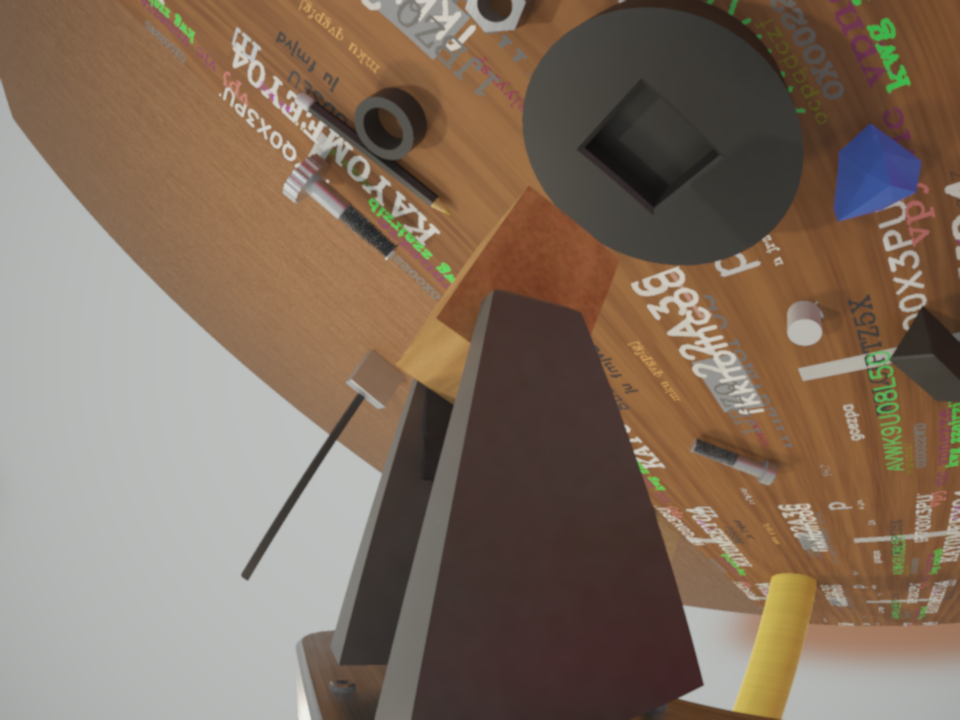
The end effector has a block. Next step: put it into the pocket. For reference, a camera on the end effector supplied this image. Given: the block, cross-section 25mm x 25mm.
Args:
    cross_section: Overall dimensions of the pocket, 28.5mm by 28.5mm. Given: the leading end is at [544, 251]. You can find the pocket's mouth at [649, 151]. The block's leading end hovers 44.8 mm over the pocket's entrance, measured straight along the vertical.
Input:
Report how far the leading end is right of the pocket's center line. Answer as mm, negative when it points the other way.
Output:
-12.3

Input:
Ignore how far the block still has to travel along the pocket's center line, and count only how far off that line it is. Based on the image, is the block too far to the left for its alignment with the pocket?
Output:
Yes

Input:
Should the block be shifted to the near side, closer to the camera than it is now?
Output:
Yes

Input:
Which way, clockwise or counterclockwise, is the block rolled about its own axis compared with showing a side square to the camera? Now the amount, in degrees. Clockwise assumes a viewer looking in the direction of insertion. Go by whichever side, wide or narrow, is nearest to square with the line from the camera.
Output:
12.6° clockwise
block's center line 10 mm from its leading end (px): [528, 280]
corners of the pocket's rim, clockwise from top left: [642, 85], [719, 157], [653, 210], [582, 149]
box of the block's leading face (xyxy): [478, 185, 620, 305]
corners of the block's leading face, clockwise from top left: [529, 185], [620, 259], [557, 305], [478, 245]
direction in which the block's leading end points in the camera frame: [0.43, -0.76, 0.49]
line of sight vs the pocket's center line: 26.8°
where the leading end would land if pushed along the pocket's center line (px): [596, 163]
